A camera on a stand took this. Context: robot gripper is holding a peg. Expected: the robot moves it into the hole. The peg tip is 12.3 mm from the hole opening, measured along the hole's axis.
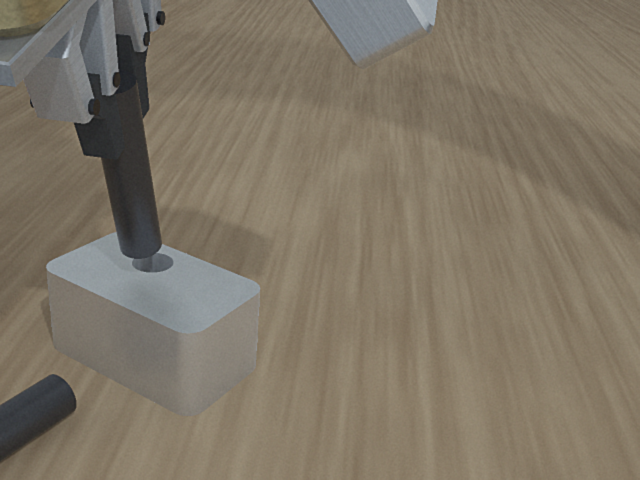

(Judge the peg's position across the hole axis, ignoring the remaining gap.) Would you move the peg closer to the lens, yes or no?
No

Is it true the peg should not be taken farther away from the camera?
No

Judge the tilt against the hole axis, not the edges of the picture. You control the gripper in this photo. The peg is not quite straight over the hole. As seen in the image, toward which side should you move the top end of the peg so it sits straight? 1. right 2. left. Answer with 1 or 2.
1

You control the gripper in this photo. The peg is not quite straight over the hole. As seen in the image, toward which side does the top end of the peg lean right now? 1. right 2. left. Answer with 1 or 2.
2

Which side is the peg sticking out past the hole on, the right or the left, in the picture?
left

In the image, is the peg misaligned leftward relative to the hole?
Yes

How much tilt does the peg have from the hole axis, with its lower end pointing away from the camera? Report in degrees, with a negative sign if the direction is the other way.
14

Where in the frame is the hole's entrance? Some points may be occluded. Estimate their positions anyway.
(152, 262)

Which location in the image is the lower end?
(141, 244)

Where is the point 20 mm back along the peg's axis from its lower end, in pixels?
(133, 202)

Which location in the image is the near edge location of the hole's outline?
(153, 272)

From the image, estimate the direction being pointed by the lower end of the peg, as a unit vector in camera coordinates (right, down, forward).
[-0.03, 0.74, 0.67]

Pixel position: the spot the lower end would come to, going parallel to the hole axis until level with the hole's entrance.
(141, 273)
